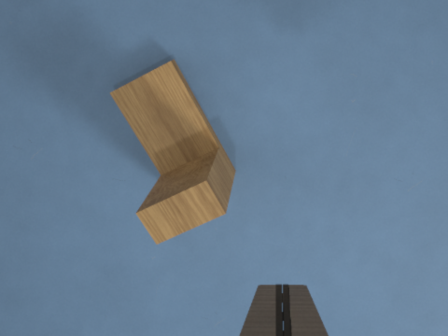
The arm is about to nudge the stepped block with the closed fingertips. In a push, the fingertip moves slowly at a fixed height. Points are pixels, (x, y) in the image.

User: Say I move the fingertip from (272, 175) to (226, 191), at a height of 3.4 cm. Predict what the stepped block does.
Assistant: It slides, and turns clockwise by about 15° (seen from above).
